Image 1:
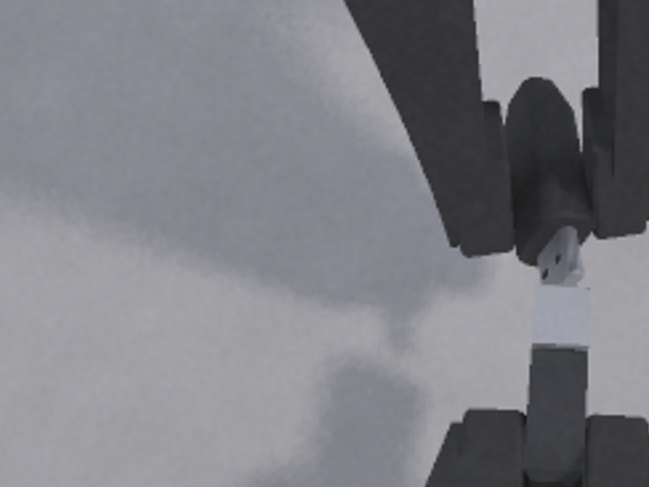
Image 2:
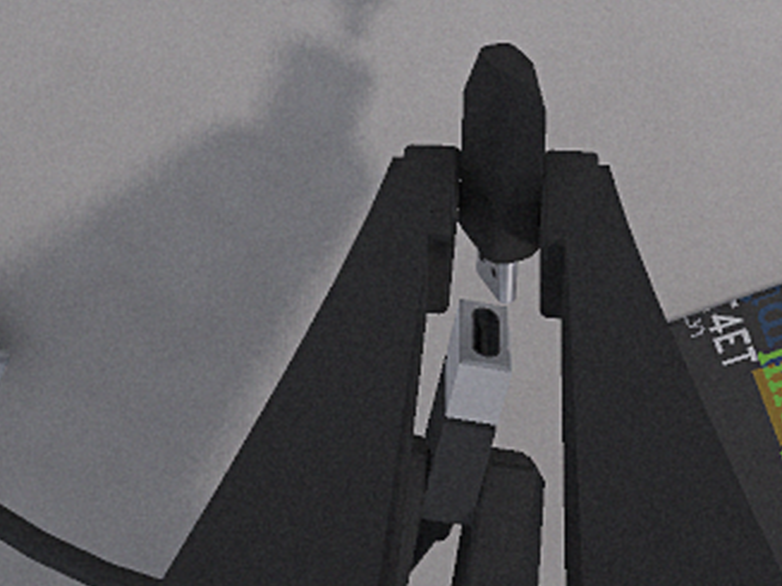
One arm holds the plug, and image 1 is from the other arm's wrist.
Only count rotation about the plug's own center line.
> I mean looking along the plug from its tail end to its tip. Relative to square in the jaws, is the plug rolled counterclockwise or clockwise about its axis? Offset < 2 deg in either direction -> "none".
counterclockwise
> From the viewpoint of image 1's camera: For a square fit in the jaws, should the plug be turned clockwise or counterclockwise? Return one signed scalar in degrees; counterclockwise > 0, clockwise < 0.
28
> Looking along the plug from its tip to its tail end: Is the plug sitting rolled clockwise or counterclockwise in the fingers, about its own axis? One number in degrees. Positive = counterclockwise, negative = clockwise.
-28
